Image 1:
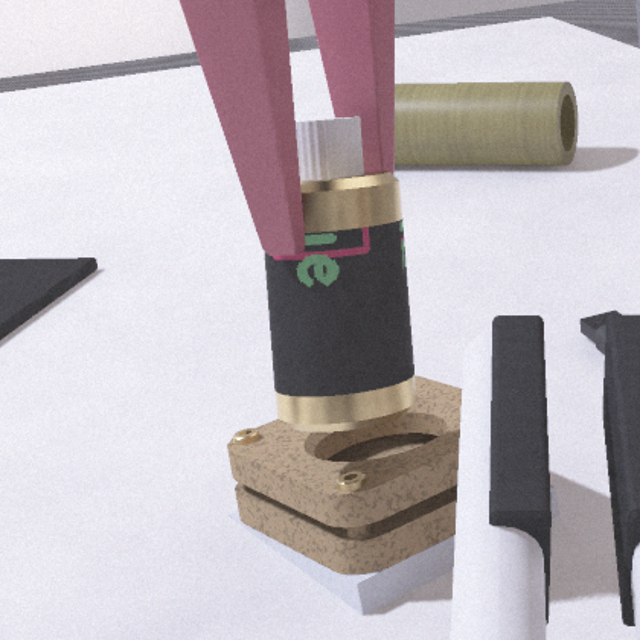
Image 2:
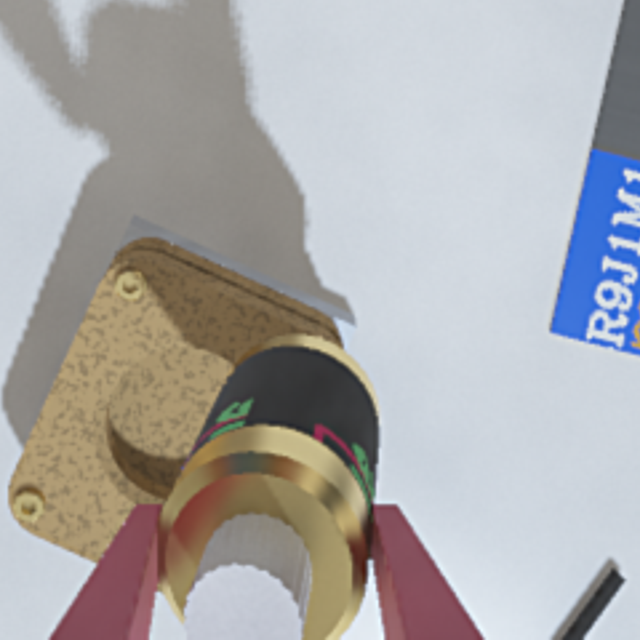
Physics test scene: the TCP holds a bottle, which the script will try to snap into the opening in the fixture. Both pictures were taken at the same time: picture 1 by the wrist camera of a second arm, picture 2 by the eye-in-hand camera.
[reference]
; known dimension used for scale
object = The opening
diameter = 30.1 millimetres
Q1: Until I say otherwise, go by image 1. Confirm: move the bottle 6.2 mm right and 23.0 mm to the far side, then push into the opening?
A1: Not yet. Tilt the bottle's rear end 5.1° left and 6.6° to the near side, pivoting on its leading end. Then make that move, and slide it straight in.
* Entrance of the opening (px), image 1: (379, 429)
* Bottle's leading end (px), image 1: (347, 416)
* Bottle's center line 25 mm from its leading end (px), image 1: (338, 296)
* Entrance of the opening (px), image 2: (182, 429)
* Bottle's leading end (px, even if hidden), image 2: (300, 410)
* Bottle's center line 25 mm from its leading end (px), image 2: (282, 477)
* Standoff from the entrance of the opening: 12.5 mm
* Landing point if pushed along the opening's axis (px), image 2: (298, 383)
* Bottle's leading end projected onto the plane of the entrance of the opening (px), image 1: (357, 473)
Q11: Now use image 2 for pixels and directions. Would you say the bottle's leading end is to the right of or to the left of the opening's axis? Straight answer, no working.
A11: Right
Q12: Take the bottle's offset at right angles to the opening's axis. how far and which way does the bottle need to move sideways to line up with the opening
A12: 21.5 mm left
